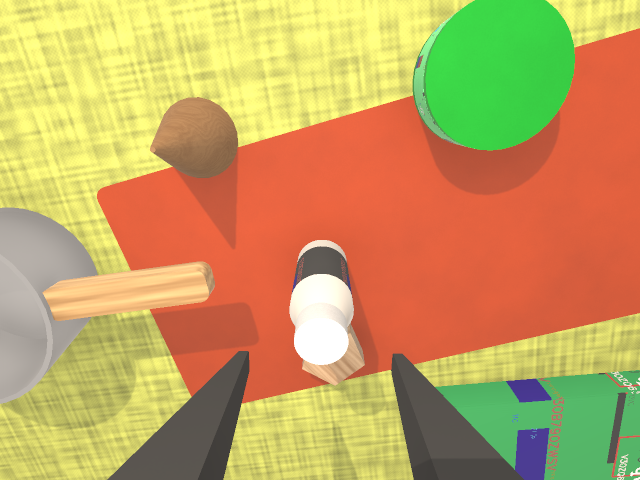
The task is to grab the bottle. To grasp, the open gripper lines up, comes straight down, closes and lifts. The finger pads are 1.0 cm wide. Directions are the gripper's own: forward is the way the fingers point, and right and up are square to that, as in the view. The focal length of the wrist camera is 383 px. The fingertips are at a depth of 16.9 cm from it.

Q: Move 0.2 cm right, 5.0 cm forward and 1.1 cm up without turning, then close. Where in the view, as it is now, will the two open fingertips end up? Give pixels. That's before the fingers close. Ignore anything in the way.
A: (269, 287) and (382, 289)

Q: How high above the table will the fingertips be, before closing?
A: 8.3 cm

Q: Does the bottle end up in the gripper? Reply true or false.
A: false

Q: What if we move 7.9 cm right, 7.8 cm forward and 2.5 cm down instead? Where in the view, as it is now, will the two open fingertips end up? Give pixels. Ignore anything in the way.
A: (393, 320) and (490, 321)

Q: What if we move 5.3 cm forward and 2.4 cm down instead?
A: (267, 338) and (373, 340)

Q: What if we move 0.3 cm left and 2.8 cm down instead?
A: (246, 410) and (382, 413)

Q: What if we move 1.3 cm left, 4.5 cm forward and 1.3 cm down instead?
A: (241, 330) and (353, 332)

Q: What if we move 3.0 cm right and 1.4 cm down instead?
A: (316, 386) and (455, 388)

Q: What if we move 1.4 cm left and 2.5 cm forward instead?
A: (231, 328) and (356, 330)

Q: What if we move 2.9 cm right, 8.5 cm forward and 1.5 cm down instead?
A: (317, 300) and (411, 302)
